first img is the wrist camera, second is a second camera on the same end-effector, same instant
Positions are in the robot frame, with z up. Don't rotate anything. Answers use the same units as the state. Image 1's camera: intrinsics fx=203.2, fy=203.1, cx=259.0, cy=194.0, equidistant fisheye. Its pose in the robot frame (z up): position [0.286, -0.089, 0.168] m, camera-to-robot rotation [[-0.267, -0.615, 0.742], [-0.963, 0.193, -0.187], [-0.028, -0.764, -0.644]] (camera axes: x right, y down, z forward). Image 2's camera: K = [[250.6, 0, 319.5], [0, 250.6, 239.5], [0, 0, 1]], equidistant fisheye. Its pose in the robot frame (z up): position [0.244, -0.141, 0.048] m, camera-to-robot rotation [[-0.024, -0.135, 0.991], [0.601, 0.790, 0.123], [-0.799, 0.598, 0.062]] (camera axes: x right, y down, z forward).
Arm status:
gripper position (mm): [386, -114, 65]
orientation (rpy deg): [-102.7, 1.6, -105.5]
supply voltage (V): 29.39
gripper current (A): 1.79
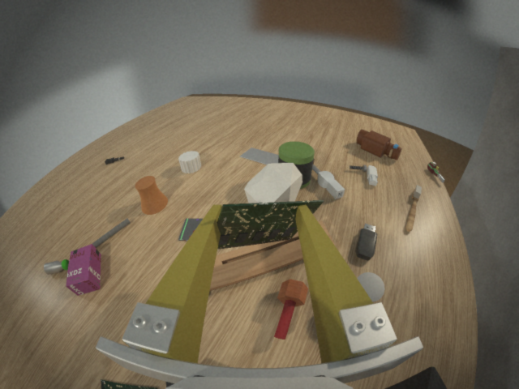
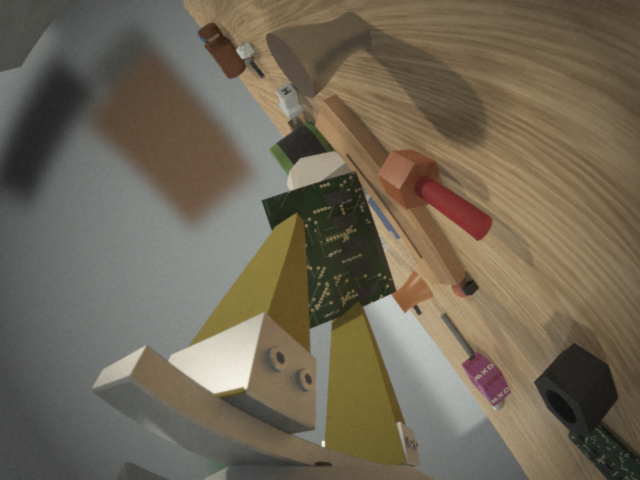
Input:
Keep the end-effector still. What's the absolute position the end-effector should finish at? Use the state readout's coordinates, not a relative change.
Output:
[386, -114, 65]
